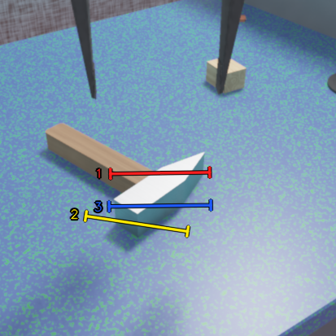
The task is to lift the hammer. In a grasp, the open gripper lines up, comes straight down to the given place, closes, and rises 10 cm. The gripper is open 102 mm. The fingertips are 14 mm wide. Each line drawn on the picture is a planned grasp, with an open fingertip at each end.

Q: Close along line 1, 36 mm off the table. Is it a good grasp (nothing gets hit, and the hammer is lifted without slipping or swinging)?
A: No
